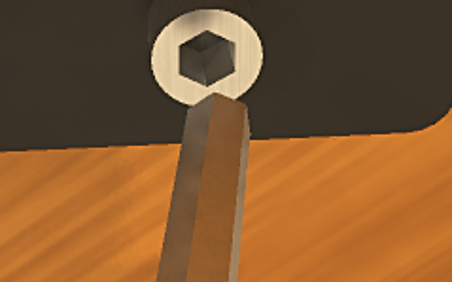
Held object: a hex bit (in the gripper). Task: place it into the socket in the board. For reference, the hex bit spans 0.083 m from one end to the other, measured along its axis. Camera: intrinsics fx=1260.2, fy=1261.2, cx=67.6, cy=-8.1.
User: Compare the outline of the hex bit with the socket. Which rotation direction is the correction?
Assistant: Clockwise

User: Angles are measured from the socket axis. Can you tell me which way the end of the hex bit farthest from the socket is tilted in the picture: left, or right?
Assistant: Left

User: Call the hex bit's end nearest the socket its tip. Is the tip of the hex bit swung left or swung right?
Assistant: It's swung right.

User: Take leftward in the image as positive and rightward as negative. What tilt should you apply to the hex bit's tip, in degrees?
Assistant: 9°

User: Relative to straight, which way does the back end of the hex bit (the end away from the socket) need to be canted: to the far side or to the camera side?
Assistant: Far side

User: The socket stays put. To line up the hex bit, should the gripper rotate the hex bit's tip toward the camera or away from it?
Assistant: Rotate the tip 4° toward the camera.

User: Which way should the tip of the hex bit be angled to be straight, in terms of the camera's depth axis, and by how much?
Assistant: Toward the camera, 4°
